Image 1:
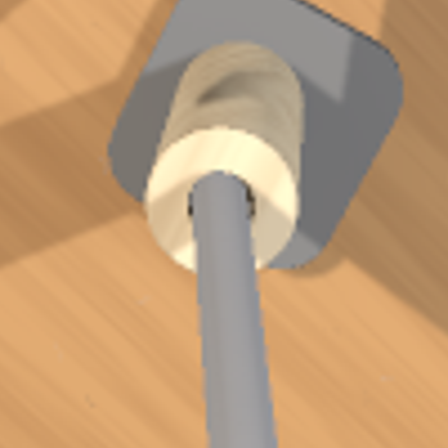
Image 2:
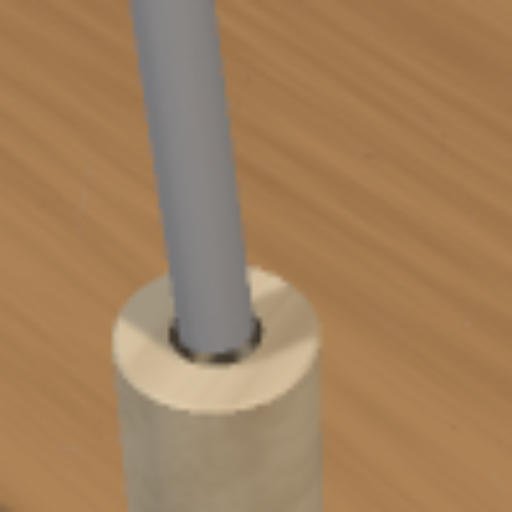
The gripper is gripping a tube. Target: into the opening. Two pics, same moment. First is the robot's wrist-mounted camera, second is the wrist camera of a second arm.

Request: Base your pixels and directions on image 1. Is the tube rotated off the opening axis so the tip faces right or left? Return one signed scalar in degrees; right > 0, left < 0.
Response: -5

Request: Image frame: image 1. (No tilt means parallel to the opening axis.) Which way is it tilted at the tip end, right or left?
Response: left

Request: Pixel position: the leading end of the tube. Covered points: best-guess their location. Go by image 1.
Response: (218, 197)

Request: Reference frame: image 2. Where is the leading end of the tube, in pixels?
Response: (216, 330)

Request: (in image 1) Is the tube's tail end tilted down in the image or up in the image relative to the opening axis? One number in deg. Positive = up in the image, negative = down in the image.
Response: -8

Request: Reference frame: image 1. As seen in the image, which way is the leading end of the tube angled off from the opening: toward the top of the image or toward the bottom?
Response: top

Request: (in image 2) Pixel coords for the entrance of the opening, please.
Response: (215, 333)

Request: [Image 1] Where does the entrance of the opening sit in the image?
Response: (221, 205)

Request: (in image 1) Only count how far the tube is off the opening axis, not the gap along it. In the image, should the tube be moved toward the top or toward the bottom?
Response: Bottom

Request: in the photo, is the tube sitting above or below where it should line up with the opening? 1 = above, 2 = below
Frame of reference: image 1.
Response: 1

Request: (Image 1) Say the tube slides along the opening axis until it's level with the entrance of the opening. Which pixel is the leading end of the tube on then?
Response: (219, 193)

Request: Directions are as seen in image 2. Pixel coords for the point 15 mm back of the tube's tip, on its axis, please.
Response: (197, 189)

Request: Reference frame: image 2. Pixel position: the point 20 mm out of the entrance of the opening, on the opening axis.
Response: (207, 165)

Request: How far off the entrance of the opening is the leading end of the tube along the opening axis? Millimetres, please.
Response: 2 mm

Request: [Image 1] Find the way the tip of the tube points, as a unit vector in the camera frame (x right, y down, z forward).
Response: [-0.08, -0.55, 0.83]

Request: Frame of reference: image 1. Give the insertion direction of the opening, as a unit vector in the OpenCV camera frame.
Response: [0.00, -0.42, 0.91]

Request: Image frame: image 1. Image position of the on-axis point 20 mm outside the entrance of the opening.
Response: (213, 247)

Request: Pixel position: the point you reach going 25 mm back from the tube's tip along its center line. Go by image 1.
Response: (227, 282)

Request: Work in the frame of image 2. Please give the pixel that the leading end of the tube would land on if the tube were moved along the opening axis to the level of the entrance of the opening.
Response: (217, 344)

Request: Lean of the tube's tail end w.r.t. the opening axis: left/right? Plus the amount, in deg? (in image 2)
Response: 4° left

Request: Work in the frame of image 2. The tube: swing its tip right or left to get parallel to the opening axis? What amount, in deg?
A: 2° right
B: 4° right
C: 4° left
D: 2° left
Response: C
